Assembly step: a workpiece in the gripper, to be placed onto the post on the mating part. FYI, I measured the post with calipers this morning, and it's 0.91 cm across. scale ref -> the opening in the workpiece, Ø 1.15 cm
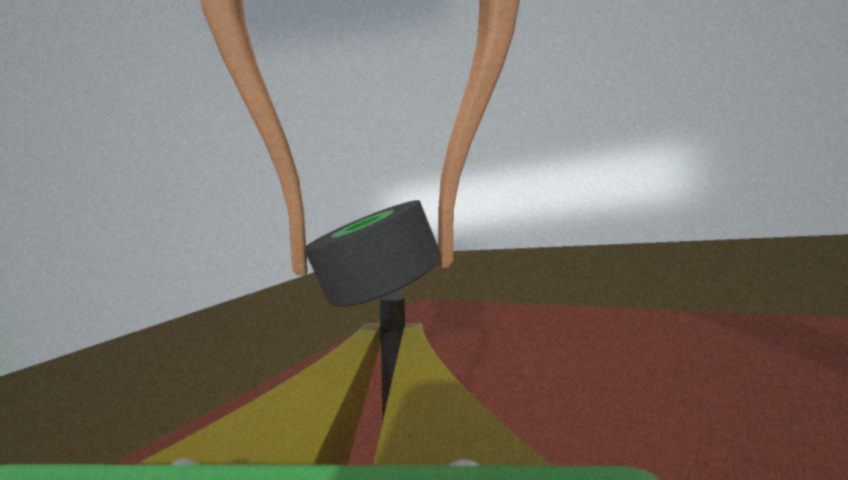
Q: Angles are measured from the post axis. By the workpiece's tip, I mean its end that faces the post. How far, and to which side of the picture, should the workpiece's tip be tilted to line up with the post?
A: 21° to the left
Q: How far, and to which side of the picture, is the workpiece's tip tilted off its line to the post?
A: 21° to the right
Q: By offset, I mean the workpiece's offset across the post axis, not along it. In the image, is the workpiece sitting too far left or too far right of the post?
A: Left
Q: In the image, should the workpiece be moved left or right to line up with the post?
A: Right
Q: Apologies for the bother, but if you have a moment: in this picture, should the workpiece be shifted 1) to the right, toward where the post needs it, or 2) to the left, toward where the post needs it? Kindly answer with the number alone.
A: 1
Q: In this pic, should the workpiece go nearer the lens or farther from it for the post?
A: Farther
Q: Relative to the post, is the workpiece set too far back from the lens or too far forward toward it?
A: Too far forward toward the lens, 13 mm.
